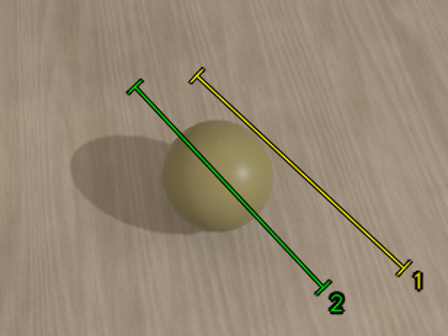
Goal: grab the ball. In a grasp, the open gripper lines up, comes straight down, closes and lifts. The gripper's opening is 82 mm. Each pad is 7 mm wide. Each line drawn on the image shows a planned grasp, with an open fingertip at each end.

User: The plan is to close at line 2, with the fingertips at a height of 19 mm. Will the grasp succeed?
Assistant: Yes.
